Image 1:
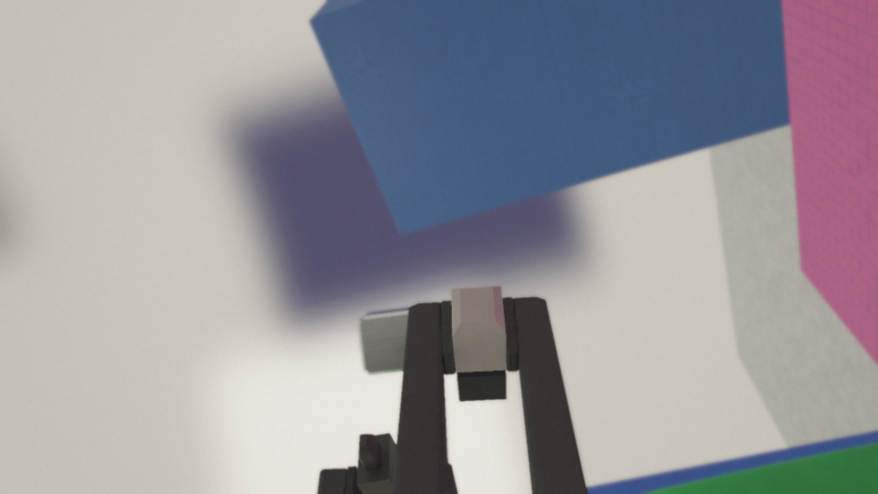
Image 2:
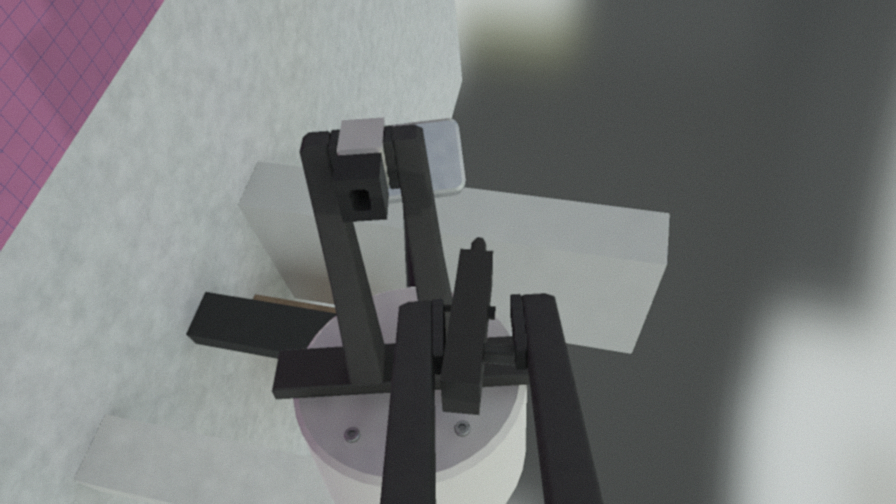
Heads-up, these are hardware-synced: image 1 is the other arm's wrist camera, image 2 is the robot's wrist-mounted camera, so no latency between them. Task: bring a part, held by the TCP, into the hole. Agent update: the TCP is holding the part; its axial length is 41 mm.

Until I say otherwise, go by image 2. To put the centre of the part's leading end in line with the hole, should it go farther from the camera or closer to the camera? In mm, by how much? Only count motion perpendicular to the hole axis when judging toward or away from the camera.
Closer, 9.7 mm

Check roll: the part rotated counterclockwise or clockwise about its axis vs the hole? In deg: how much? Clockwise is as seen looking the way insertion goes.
Clockwise, 2.3°

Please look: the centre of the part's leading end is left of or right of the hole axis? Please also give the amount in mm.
Right, 26.8 mm

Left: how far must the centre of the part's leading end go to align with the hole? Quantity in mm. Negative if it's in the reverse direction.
26.8

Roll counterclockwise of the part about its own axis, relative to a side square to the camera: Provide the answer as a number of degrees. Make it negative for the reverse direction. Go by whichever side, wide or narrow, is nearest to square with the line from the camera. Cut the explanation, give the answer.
4.8

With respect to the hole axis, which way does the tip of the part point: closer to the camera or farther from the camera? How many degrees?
Closer, 0.8°

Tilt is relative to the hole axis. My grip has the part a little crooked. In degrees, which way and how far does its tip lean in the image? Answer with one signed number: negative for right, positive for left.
-8.2°

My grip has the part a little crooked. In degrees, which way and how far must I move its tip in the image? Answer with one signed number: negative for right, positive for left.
8.2°
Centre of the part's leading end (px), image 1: (362, 439)
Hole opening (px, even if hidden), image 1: (481, 376)
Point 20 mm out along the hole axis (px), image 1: (484, 424)
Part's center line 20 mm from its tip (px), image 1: (388, 483)
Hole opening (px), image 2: (360, 201)
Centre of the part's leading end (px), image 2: (479, 241)
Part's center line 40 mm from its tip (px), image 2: (460, 393)
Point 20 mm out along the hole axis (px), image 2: (353, 268)
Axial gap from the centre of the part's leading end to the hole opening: 2.5 mm
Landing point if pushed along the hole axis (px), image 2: (479, 233)
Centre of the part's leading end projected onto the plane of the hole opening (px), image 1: (360, 433)
